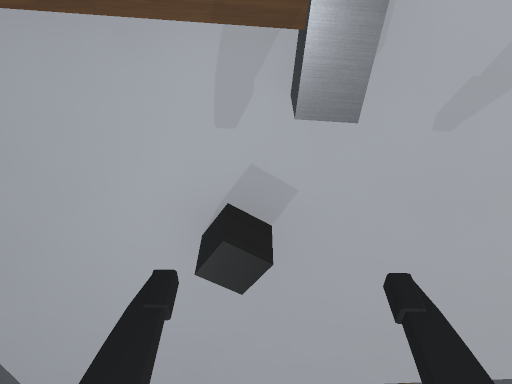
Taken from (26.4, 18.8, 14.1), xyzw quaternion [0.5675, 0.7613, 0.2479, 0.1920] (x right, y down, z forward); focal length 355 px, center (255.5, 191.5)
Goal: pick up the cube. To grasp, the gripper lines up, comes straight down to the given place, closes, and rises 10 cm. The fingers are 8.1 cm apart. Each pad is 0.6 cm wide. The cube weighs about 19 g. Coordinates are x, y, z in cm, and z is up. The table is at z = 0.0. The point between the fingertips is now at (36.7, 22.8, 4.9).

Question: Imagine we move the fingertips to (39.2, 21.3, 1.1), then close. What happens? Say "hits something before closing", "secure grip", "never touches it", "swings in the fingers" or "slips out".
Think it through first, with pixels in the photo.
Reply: Open fingertips: (157, 242) and (314, 244)
Their height above the table: 1.1 cm
Way in: clear.
The fingers overlap it by 1.7 cm from their tips.
Width at the pads: 3.6 cm
Once gripped, the pads press on it about 10° from head-on.
Weight: about 19 g
Center of mass: (235, 249), 0.1 cm horizontally from the middle of where it's gripped
The pads can hold that.
Answer: secure grip
